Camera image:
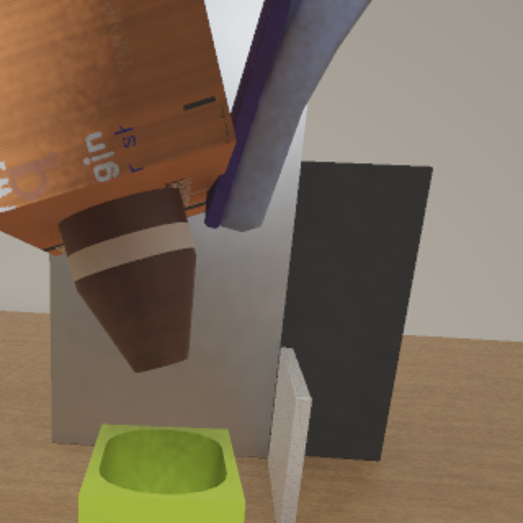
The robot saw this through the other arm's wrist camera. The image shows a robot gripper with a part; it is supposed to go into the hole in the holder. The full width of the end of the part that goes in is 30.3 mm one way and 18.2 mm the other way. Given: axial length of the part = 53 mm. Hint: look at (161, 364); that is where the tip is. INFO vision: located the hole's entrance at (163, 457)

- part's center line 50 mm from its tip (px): (71, 24)
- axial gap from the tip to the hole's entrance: 13.6 mm
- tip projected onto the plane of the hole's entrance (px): (158, 445)
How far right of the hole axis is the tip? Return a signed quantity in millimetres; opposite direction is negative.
-0.9
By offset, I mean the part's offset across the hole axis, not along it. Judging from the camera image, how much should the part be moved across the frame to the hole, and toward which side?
0.9 mm toward the right
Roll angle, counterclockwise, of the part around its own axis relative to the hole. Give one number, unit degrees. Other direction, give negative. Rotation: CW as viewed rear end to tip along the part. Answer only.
1
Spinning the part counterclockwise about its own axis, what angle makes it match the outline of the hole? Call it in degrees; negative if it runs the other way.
-1
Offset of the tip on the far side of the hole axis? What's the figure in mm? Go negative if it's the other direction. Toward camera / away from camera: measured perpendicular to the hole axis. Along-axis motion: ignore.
6.2
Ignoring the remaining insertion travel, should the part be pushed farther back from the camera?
No.
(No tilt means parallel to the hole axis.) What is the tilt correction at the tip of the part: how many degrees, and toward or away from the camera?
8° away from the camera
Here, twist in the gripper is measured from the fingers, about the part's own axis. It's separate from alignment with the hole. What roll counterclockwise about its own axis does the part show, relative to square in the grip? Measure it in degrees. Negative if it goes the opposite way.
-5
